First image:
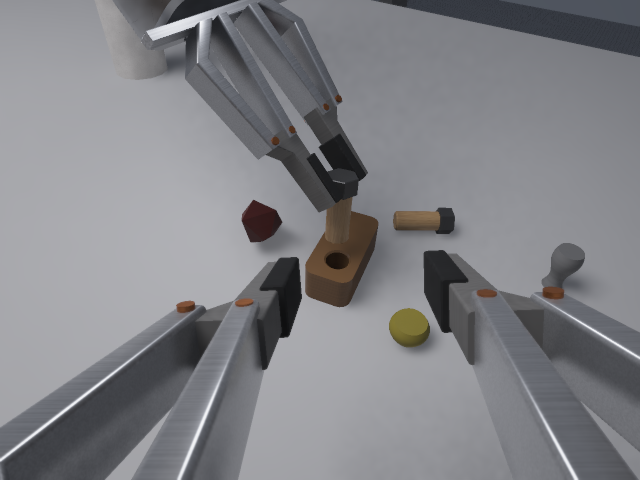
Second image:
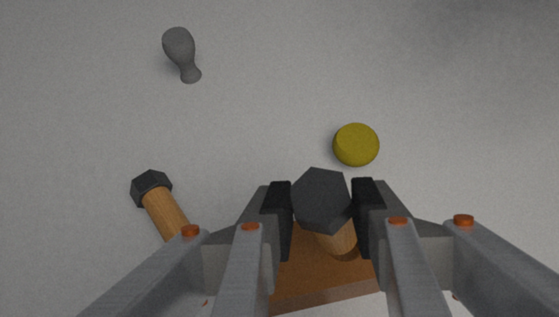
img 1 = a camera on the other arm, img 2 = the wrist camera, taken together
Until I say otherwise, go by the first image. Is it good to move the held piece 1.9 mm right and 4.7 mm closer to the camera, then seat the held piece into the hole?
Not yet. Tilt the held piece's upper end 10 deg closer to the camera, pivoting on its bottom. Then make that move, and push it straight in.
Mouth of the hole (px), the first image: (337, 259)
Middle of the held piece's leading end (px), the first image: (336, 238)
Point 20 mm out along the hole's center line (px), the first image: (339, 238)
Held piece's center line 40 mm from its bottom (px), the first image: (341, 185)
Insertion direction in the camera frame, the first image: [-0.03, 0.73, 0.69]
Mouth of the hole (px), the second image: (344, 241)
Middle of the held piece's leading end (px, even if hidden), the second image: (338, 236)
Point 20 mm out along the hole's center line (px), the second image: (345, 223)
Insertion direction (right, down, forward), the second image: [0.10, 0.52, 0.85]
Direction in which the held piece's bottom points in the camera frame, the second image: [0.25, 0.44, 0.86]
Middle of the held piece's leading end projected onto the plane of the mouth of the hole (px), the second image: (338, 250)
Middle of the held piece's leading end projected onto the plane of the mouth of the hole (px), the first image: (335, 254)
